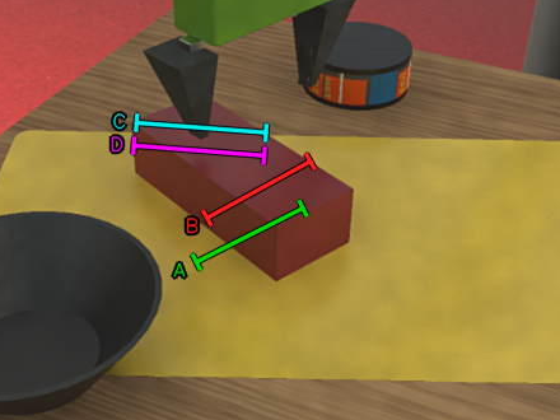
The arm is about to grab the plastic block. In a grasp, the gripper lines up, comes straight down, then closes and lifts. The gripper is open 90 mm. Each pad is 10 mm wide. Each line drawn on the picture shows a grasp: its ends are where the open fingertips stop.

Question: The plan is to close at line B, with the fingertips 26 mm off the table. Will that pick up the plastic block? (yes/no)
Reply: yes
